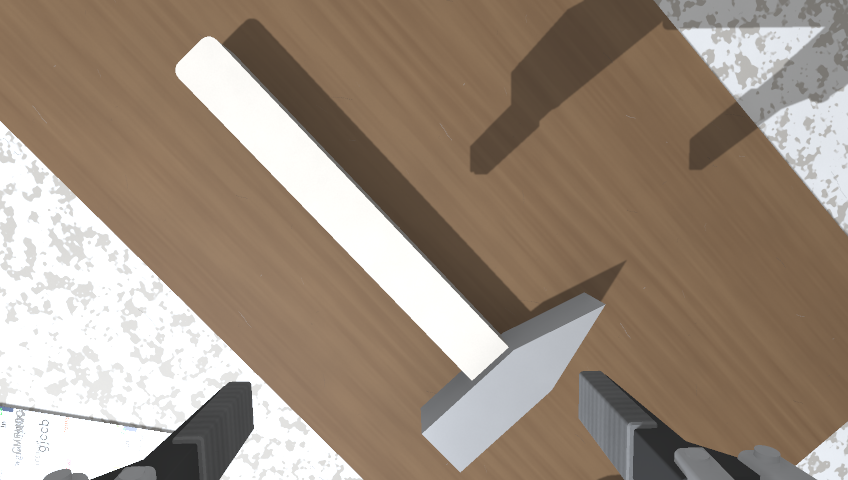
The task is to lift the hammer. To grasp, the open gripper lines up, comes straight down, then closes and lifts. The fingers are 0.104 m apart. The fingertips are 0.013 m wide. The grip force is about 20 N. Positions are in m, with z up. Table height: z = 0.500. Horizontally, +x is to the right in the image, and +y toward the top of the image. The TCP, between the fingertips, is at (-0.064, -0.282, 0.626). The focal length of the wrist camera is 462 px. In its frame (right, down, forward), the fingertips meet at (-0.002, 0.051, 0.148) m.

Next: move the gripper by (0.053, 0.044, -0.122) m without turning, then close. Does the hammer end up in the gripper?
No

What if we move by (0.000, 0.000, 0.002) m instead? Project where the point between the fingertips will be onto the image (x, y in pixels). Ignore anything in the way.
(417, 403)

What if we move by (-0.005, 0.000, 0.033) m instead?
(396, 458)

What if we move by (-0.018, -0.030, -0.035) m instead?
(370, 433)

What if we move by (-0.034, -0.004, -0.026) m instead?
(325, 382)

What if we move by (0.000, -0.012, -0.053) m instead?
(415, 374)

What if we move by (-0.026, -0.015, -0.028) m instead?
(349, 406)

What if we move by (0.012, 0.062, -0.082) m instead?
(439, 201)
